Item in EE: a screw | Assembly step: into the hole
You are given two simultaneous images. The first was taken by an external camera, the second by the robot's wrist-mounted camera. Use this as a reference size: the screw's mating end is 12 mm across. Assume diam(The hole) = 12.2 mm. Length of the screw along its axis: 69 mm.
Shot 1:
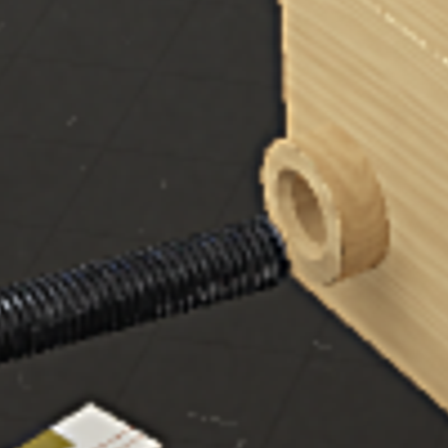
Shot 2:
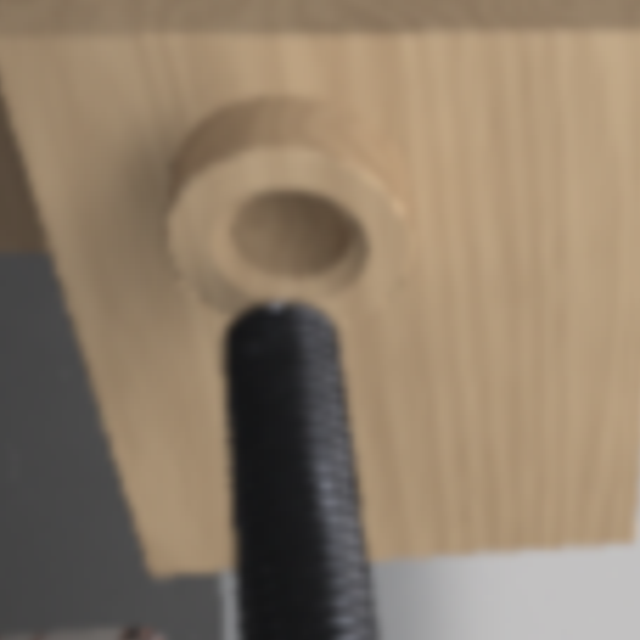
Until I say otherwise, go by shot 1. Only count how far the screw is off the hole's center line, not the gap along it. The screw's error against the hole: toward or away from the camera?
Toward
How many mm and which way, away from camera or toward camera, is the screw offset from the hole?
3.0 mm toward the camera.
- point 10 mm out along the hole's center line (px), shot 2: (287, 314)
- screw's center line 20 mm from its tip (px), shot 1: (163, 280)
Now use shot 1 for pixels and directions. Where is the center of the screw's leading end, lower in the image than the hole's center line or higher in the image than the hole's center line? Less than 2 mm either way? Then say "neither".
lower
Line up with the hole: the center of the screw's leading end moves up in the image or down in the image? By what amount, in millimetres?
3.9 mm up
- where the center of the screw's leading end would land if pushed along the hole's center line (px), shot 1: (316, 233)
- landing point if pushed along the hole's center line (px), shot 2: (283, 282)
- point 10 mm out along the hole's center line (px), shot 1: (248, 233)
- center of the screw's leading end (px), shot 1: (271, 250)
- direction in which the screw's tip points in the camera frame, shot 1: [0.82, -0.19, 0.54]
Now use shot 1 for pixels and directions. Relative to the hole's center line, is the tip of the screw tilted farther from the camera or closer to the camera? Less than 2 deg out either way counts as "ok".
farther
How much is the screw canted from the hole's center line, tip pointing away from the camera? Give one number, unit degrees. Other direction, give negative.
+4
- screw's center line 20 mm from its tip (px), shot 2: (294, 486)
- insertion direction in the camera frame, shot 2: [-0.14, -0.74, 0.66]
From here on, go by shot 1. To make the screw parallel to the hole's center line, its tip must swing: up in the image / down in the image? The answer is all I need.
up
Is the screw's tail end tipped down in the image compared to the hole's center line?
no
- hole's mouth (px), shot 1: (301, 213)
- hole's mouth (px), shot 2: (290, 248)
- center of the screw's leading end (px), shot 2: (280, 338)
